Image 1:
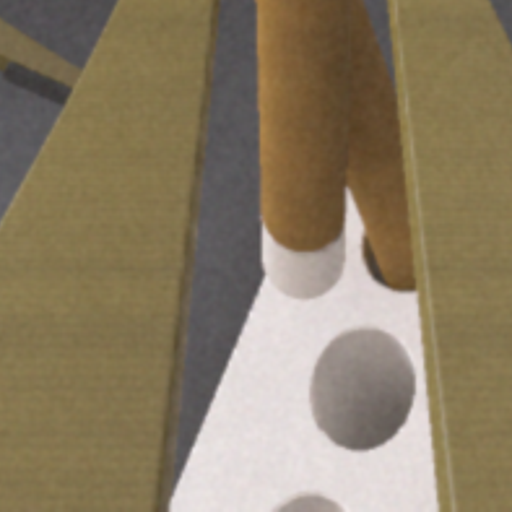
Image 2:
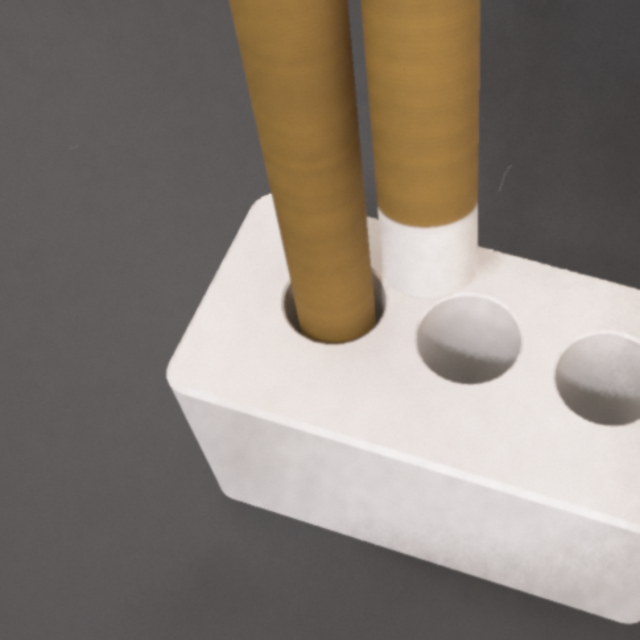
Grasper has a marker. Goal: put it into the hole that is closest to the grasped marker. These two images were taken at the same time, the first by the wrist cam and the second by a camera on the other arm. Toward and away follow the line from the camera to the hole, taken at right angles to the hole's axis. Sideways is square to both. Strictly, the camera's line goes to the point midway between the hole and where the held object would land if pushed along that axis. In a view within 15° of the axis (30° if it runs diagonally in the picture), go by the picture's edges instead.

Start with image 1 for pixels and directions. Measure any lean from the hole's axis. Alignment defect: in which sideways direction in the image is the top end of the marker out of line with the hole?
Right
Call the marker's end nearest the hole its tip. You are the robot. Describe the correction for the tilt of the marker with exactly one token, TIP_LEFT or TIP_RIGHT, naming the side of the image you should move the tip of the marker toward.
TIP_RIGHT
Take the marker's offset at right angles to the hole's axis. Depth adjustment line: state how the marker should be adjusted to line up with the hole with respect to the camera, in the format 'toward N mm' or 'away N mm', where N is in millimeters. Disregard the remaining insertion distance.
toward 7.7 mm
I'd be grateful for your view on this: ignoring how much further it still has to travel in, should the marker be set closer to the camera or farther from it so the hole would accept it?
closer
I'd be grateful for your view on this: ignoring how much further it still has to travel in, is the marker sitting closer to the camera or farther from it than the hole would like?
farther
